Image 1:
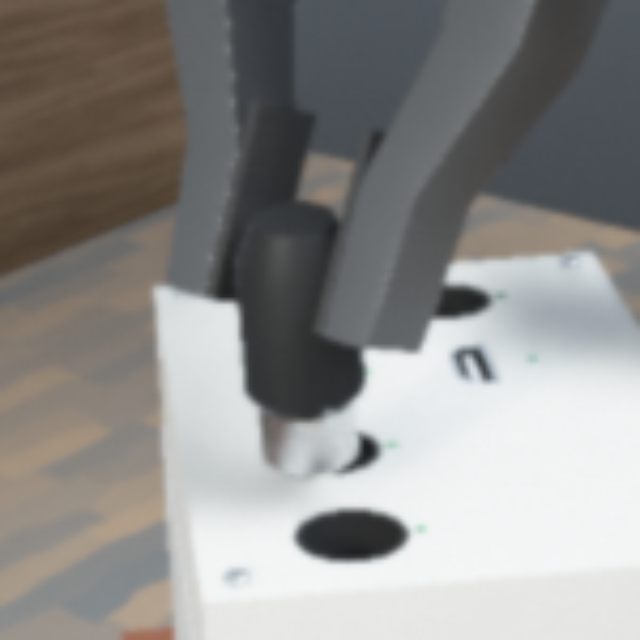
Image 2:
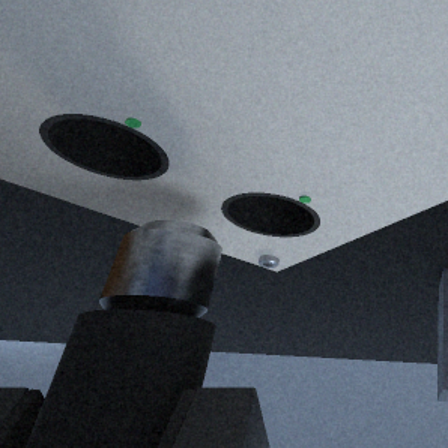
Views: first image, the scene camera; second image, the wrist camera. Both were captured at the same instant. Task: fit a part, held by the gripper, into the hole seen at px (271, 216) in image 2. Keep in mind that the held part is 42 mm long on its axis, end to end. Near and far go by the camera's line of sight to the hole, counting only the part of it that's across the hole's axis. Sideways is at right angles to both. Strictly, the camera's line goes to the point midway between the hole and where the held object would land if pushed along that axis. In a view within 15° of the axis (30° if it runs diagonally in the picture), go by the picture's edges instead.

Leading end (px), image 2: (178, 231)
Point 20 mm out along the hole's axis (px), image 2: (240, 333)
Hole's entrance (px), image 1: (351, 535)
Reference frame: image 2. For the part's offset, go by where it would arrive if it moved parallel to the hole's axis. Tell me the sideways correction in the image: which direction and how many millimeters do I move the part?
Right, 14.2 mm
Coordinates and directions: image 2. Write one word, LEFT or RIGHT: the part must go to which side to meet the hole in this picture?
RIGHT
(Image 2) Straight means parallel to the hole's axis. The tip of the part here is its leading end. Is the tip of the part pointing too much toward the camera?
Yes
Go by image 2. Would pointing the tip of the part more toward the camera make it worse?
Yes
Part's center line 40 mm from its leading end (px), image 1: (295, 230)
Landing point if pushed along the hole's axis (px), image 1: (311, 497)
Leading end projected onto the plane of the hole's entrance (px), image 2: (191, 197)
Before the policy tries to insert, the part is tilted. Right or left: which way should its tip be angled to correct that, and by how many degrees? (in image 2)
Right, 4 degrees
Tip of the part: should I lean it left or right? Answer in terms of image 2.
Right.
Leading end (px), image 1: (310, 461)
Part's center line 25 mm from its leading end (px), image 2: (122, 410)
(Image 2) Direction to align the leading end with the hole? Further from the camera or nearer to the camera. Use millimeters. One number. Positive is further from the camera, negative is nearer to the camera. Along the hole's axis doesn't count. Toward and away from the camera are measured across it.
0.7
